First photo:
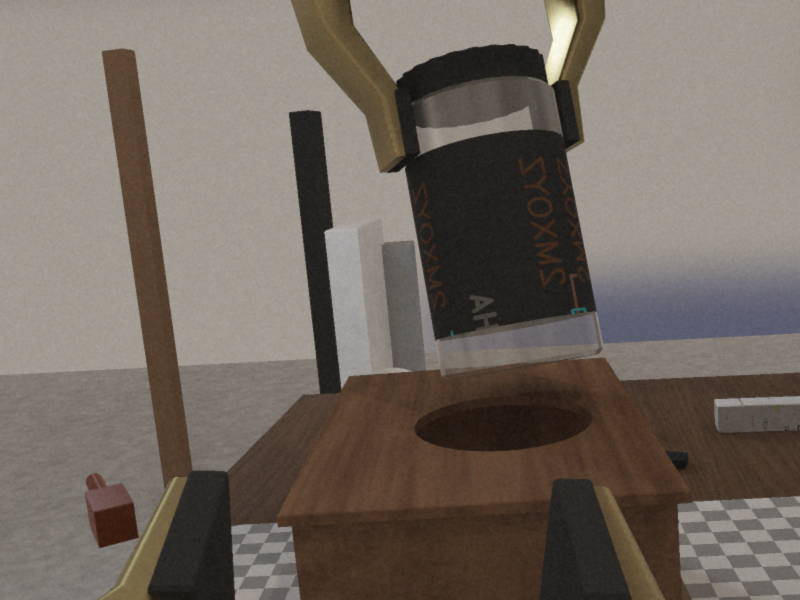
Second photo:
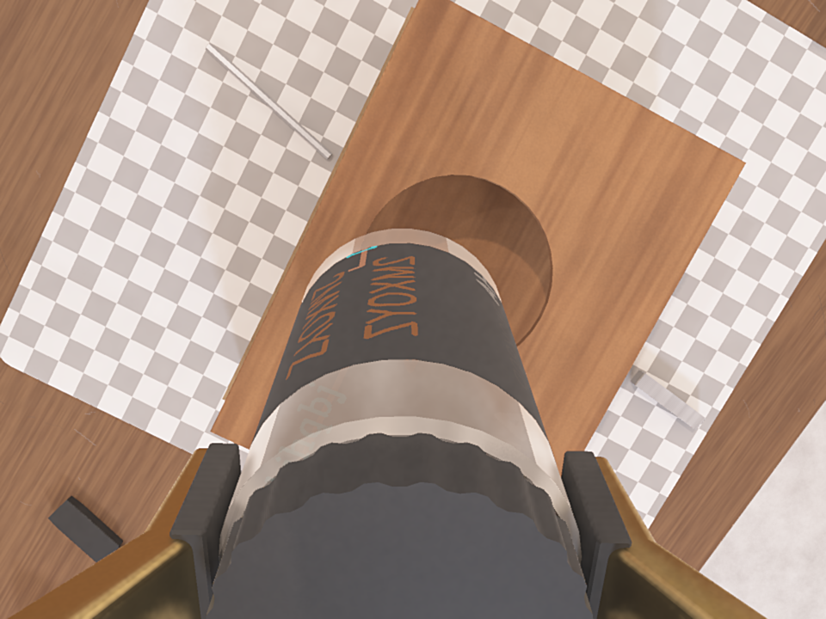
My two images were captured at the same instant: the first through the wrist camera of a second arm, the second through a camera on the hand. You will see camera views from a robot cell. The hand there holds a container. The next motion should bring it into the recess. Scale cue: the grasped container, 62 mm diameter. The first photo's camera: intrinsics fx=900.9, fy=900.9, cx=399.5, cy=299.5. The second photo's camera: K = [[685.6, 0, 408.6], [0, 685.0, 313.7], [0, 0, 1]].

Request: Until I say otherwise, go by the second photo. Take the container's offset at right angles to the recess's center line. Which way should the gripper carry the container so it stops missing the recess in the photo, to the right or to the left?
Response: It should carry it to the right.
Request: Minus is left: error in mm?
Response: -17.8 mm
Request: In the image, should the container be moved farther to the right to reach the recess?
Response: Yes
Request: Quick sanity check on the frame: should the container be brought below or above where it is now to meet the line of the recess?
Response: Above
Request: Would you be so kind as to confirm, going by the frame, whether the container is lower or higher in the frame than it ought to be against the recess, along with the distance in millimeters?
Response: Lower, 13.8 mm
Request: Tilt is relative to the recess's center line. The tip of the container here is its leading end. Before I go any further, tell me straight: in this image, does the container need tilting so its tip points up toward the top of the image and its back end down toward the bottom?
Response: No
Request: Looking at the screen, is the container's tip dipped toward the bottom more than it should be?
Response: No
